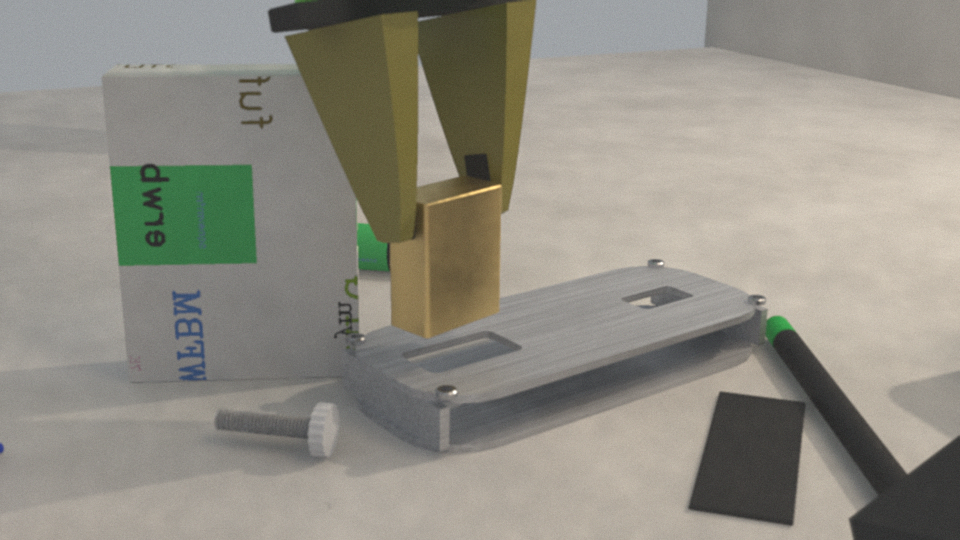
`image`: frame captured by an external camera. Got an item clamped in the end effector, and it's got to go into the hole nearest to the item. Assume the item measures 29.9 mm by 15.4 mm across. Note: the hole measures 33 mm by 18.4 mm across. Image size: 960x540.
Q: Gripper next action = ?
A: Twist the item 10° clockwise, as seen from its rear end. Shift the item 5 mm right and 4 mm away from the camera. Then slide it straight in.
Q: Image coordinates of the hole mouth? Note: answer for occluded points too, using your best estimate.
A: (462, 351)
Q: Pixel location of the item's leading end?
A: (446, 318)
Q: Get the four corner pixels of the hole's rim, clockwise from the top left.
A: (397, 353), (488, 329), (526, 348), (433, 374)
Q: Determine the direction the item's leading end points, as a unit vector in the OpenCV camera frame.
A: [-0.01, 0.95, 0.32]
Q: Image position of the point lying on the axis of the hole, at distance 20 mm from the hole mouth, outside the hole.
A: (462, 286)
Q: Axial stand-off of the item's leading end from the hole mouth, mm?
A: 12 mm
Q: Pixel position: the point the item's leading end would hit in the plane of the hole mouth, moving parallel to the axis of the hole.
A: (446, 356)
